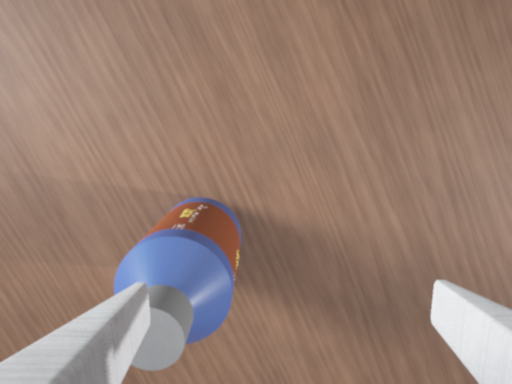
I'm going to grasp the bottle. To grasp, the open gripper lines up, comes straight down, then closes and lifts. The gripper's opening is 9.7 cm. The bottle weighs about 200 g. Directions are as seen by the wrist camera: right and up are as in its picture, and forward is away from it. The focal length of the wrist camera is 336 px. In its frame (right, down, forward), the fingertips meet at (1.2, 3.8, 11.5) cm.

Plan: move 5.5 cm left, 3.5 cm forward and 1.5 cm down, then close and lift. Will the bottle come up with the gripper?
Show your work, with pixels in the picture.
Open fingertips: (50, 311) and (267, 309)
Their height above the table: 10.8 cm
Way in: clear.
The fingers overlap it by 1.7 cm from their tips.
Width at the pads: 2.7 cm
Once gripped, the pads press on it head-on.
Weight: about 200 g
Center of mass: (187, 263), 0.2 cm horizontally from the middle of where it's gripped
The pads can hold that.
Answer: Yes.
